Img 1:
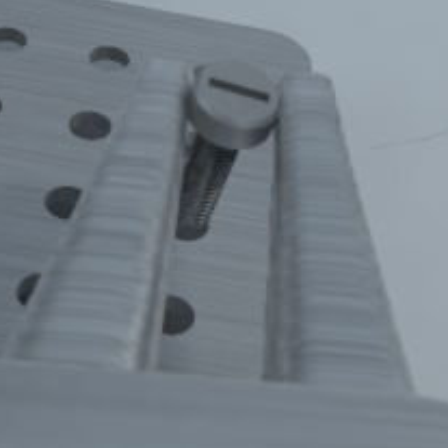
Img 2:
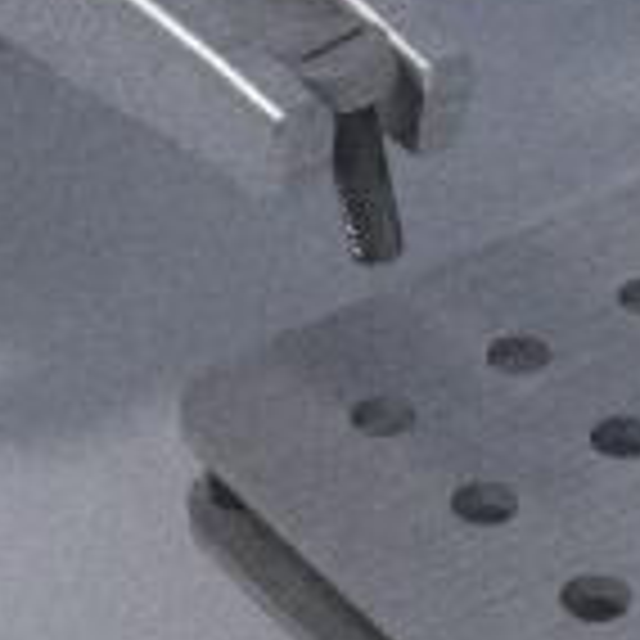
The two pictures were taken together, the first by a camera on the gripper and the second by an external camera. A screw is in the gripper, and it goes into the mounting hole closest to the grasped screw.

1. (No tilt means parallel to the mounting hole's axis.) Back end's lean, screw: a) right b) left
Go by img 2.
b
